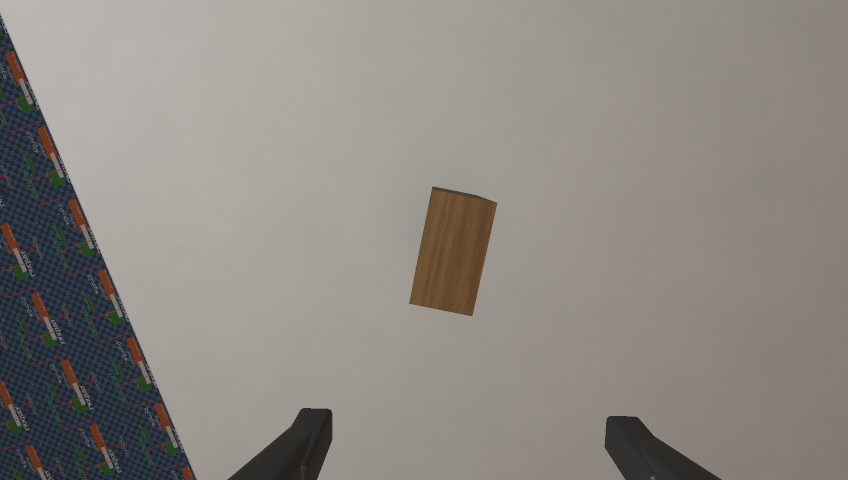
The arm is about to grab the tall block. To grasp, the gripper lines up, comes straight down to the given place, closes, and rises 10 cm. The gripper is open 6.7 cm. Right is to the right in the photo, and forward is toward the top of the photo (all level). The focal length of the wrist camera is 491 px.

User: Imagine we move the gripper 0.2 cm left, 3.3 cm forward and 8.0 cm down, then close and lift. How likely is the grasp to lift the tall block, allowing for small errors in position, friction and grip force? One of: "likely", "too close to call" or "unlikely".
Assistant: likely

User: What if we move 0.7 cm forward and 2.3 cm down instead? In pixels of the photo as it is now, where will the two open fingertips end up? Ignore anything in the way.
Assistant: (348, 364) and (578, 370)
